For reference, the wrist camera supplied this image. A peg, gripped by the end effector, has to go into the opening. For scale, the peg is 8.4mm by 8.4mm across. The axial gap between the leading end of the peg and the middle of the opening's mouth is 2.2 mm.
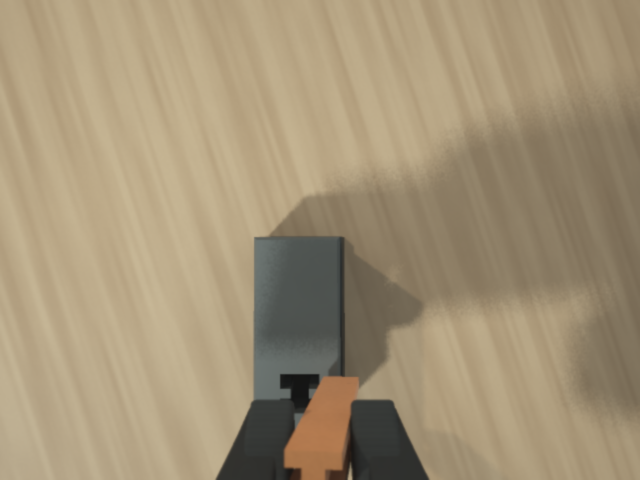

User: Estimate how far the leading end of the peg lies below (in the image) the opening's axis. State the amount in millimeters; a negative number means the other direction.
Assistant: -0.4
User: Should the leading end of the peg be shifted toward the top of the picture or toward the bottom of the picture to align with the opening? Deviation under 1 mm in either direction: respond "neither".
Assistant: neither
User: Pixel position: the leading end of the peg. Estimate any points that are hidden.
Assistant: (341, 394)
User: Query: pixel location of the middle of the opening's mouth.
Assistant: (299, 393)
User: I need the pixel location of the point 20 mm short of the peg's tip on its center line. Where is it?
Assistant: (332, 421)
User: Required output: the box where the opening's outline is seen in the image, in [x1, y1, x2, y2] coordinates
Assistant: [280, 373, 319, 413]
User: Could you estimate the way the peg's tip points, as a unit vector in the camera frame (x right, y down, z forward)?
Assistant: [0.13, 0.05, 0.99]
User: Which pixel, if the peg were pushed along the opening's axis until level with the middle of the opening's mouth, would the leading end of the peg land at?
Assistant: (340, 392)
